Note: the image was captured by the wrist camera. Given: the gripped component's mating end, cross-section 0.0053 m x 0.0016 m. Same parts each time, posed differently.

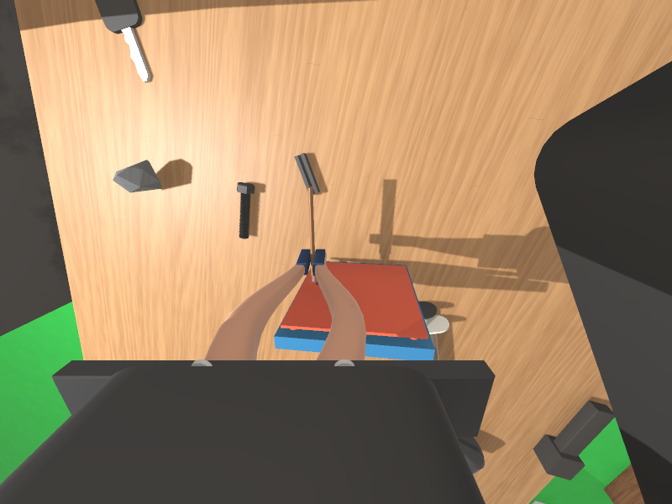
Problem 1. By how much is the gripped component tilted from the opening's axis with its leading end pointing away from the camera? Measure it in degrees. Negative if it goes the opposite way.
0

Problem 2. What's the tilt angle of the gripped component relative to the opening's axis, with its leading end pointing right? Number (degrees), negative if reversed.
0

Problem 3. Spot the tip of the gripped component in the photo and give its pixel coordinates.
(313, 280)

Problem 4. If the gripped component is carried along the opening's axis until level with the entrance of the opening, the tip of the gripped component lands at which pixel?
(313, 284)

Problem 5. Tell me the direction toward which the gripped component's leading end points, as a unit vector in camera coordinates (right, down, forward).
[0.00, 0.93, 0.36]

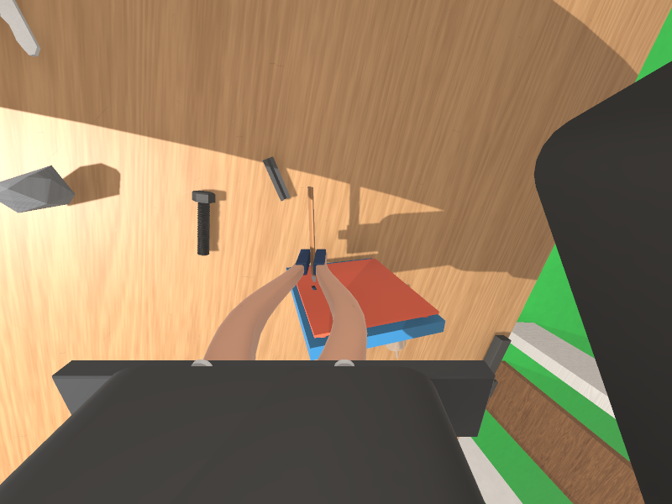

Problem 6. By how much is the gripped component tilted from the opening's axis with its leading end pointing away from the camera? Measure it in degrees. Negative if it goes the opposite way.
0

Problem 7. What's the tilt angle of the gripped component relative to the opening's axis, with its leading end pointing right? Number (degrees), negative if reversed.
0

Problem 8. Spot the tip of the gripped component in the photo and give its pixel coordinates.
(313, 280)

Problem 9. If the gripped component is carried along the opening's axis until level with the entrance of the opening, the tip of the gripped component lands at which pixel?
(313, 287)

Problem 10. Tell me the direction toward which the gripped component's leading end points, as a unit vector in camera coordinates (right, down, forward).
[0.00, 0.93, 0.36]

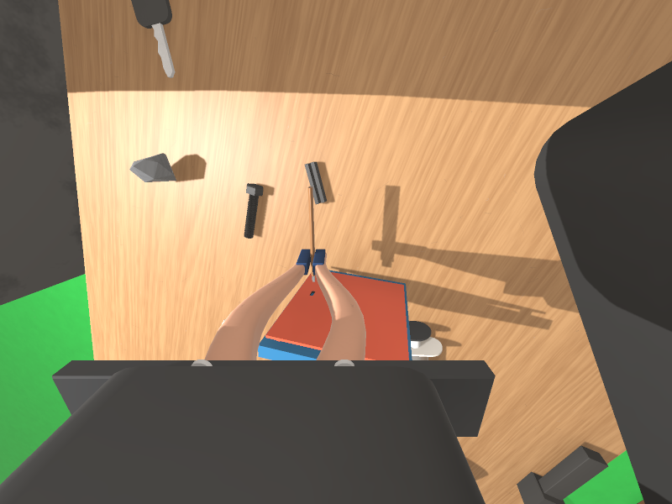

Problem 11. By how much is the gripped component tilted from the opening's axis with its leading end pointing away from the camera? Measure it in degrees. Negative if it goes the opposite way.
-1

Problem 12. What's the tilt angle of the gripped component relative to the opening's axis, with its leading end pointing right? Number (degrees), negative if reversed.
5

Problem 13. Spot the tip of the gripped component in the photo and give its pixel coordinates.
(313, 280)

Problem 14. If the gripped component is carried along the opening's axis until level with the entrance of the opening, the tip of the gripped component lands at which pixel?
(312, 293)

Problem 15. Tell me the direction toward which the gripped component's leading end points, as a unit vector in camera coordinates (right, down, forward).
[0.00, 0.93, 0.36]

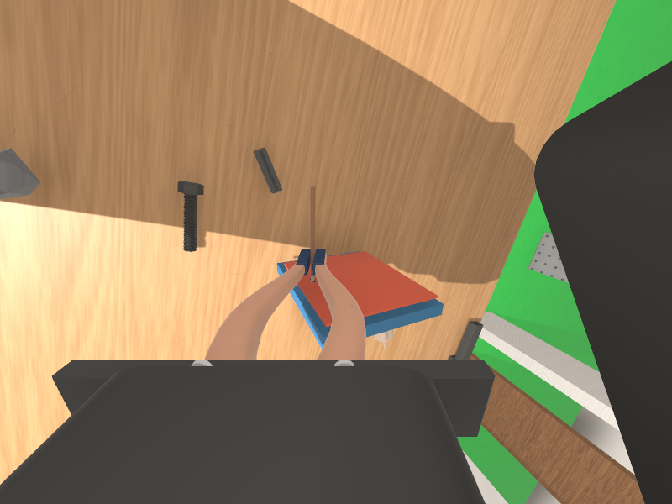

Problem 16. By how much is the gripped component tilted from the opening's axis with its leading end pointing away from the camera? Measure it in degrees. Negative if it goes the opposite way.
0

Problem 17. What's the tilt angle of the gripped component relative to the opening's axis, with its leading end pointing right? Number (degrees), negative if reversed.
-1

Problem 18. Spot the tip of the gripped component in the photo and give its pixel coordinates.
(312, 280)

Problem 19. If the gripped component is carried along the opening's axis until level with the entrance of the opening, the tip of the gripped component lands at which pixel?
(312, 280)

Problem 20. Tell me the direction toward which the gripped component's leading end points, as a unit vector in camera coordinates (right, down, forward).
[-0.04, 0.94, 0.35]

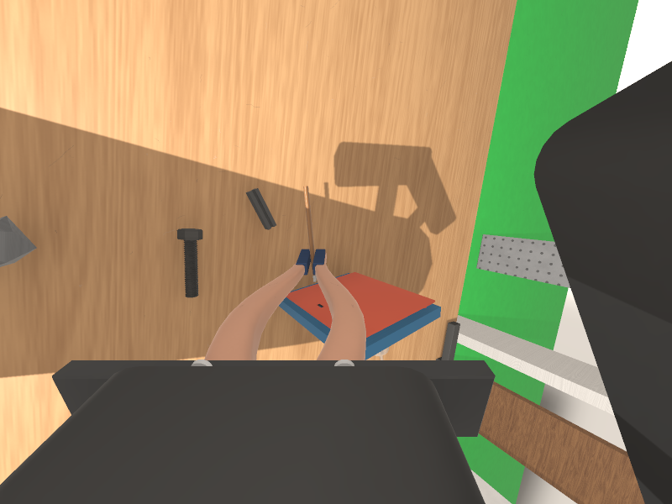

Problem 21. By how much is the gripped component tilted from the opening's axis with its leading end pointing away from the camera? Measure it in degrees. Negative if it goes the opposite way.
0

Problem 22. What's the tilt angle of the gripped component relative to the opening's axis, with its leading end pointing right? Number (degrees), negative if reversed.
0

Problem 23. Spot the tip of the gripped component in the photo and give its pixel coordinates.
(315, 280)

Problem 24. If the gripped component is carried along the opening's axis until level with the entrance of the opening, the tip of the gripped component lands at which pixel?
(318, 309)

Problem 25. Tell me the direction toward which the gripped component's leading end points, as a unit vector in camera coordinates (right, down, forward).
[0.07, 0.96, 0.27]

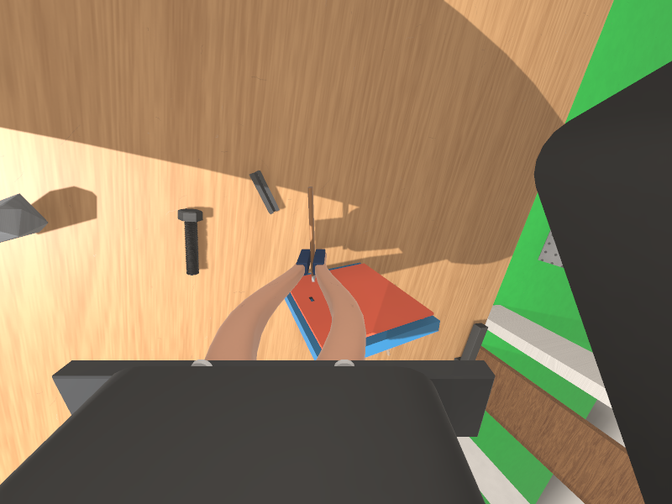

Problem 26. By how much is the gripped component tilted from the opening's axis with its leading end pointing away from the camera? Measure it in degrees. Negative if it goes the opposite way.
0

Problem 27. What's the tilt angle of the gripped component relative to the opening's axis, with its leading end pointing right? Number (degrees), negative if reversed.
-2

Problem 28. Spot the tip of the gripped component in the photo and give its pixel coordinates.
(313, 280)

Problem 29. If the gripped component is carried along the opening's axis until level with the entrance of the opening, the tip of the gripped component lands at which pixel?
(314, 298)

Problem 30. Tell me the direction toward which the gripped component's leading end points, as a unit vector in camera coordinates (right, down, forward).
[0.00, 0.93, 0.36]

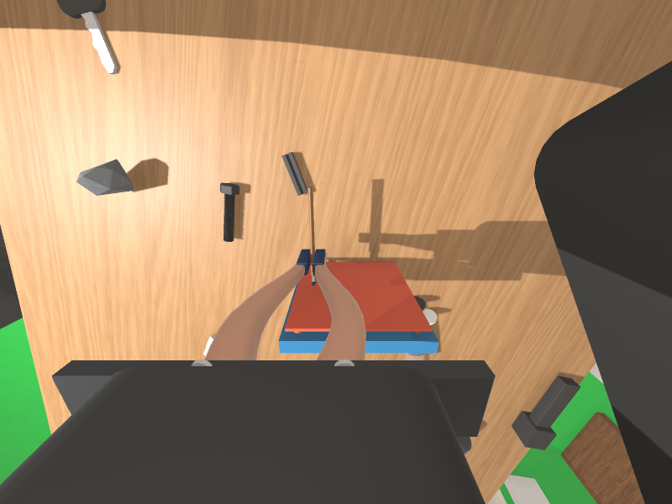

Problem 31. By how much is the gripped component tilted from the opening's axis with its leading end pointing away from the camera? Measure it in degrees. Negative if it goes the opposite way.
0

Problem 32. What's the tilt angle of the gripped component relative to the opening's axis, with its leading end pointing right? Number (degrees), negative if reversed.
0

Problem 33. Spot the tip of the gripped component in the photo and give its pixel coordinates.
(313, 280)

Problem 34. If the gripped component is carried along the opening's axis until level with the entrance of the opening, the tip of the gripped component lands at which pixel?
(313, 283)

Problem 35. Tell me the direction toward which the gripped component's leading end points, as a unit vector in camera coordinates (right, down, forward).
[0.00, 0.93, 0.36]

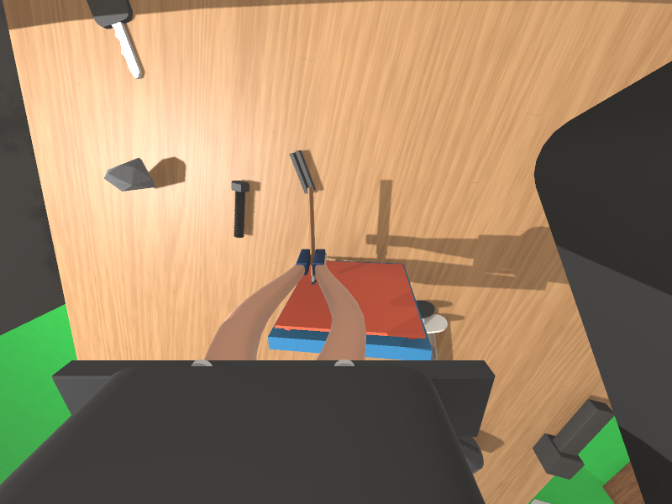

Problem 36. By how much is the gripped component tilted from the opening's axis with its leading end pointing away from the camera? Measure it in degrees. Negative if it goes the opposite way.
0

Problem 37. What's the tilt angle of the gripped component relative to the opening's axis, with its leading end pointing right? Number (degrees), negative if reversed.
0

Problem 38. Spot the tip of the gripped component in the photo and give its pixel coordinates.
(313, 280)

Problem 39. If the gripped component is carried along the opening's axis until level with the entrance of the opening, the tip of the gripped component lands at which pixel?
(313, 281)

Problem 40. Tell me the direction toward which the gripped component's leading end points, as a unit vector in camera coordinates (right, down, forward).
[0.00, 0.93, 0.36]
